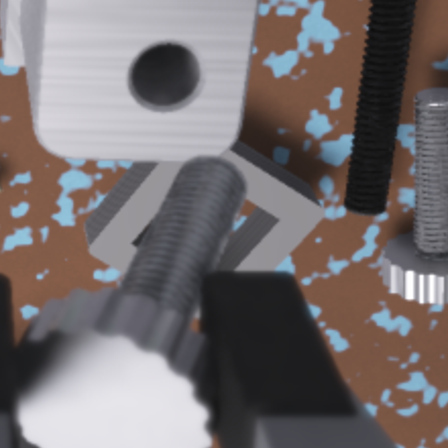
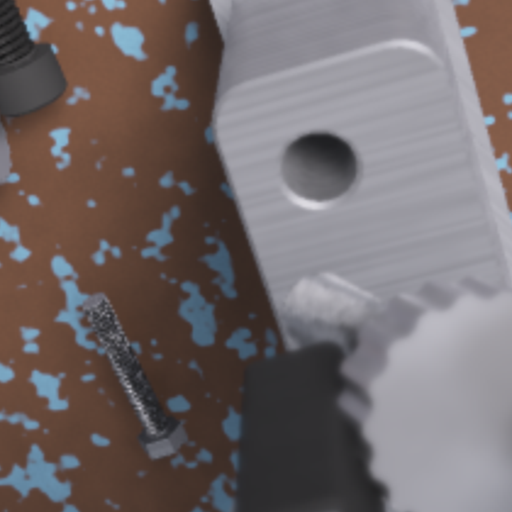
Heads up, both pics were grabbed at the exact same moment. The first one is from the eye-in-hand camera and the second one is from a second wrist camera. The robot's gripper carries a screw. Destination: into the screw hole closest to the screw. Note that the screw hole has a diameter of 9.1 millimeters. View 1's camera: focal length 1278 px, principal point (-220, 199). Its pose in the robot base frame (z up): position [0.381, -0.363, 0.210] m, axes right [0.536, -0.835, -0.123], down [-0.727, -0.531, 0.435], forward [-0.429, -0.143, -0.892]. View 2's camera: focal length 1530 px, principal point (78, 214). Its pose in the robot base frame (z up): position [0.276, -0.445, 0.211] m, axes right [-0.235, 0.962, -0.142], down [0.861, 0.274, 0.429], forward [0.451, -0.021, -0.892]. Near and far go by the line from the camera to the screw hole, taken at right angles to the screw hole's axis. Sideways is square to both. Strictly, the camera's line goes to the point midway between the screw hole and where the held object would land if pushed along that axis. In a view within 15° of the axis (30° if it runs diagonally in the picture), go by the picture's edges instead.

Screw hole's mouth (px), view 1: (166, 76)
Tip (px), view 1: (212, 183)
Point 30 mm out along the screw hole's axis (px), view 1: (204, 167)
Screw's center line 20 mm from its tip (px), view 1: (162, 288)
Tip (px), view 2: (318, 310)
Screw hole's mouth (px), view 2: (318, 169)
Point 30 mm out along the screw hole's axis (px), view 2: (318, 288)
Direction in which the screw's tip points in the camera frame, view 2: [-0.17, -0.14, 0.98]
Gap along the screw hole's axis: 34.6 mm
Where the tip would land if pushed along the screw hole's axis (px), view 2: (318, 170)
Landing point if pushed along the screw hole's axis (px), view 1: (167, 76)

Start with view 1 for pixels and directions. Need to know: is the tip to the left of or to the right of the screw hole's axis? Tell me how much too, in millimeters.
0.1 mm right

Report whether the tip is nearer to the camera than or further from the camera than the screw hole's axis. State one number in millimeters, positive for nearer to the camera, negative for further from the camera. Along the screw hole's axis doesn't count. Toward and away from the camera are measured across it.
0.1

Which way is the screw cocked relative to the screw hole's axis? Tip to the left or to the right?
Right

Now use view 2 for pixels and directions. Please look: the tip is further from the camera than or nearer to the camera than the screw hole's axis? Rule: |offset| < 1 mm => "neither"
neither
